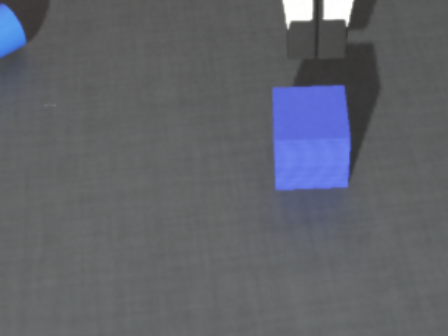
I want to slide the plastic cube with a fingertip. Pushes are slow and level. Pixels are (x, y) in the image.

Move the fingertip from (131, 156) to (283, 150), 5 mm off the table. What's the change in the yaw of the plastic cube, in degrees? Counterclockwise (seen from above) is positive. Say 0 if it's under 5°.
0
